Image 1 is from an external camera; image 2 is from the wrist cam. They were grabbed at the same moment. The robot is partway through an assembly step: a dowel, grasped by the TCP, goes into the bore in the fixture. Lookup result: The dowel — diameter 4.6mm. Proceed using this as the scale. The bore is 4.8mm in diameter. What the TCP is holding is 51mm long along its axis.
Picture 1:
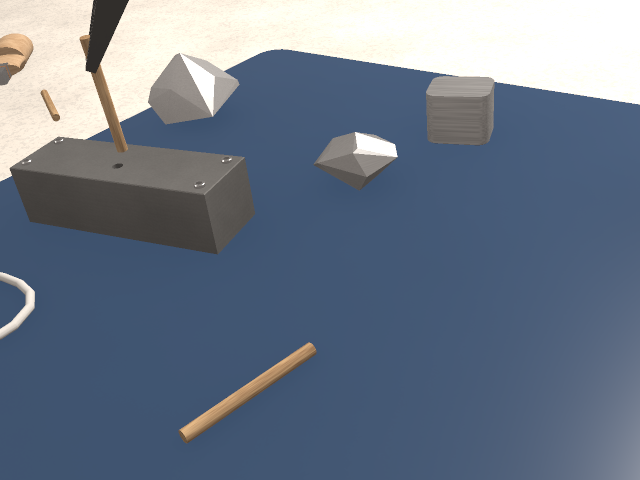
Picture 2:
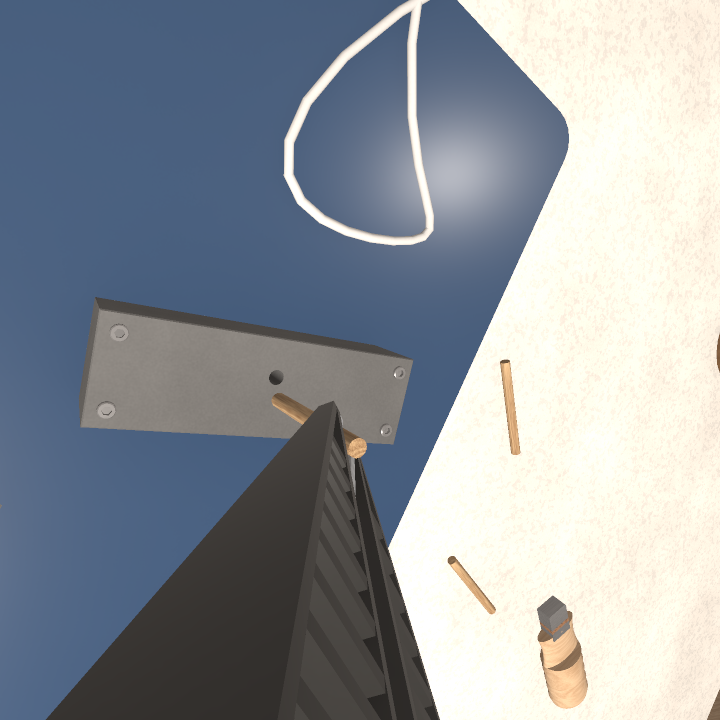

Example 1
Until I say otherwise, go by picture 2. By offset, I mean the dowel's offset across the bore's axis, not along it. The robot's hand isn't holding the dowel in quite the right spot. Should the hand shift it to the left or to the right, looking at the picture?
It should shift it to the right.

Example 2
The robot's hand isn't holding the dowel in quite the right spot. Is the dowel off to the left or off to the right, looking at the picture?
It's off to the left.

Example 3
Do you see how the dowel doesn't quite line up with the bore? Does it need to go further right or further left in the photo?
It needs to go further right.

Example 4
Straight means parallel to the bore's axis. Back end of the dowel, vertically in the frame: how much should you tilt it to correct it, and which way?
4°, down

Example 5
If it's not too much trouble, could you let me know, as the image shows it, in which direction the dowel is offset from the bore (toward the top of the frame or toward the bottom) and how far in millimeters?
Toward the bottom of the frame, 5.9 mm
